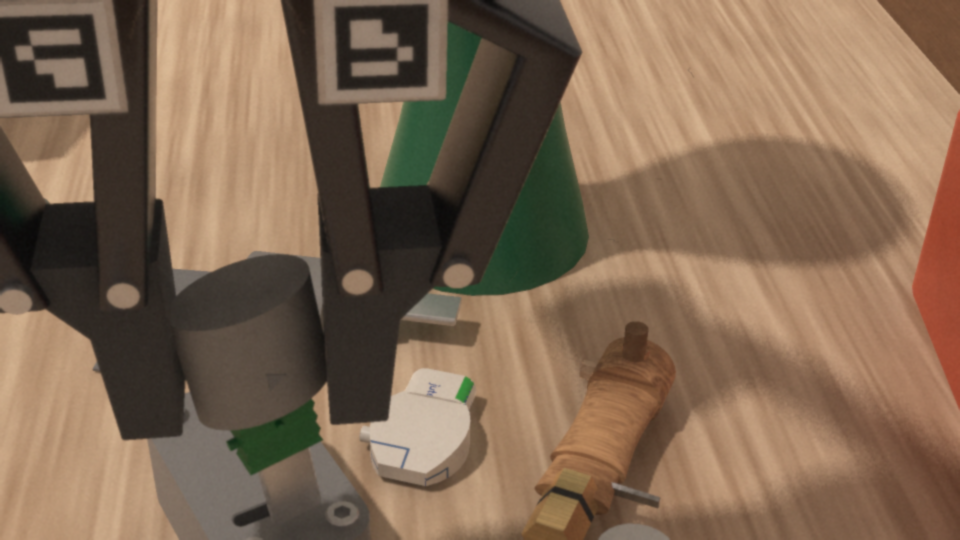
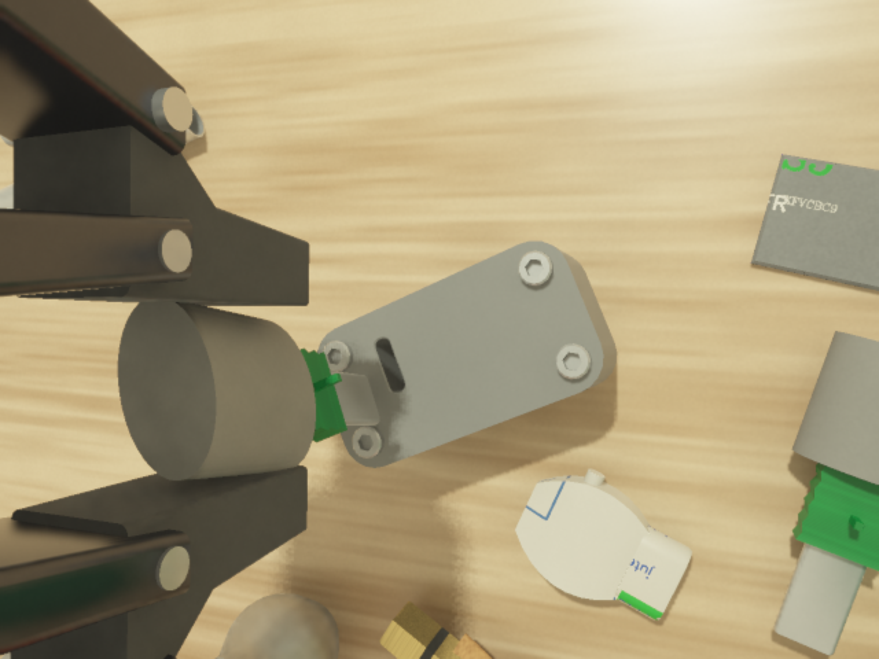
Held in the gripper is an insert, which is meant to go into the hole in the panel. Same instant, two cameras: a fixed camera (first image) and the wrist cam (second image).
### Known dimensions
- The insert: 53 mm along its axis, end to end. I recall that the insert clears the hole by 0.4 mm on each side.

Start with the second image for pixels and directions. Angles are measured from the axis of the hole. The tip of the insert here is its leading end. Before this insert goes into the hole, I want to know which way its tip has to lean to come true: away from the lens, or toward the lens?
Away from the lens

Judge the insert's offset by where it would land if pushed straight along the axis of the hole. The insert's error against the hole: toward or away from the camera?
Away

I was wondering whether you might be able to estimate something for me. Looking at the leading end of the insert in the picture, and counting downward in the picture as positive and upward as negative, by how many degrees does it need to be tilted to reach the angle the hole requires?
-7°

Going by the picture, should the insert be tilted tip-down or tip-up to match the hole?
tip-up

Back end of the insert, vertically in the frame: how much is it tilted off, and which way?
7°, up

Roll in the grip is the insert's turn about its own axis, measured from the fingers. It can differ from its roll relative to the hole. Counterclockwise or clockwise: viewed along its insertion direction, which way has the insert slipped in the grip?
It has slipped counterclockwise in the grip.

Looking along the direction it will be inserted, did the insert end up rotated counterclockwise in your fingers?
Yes

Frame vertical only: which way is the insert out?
Toward the bottom

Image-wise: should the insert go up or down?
Up
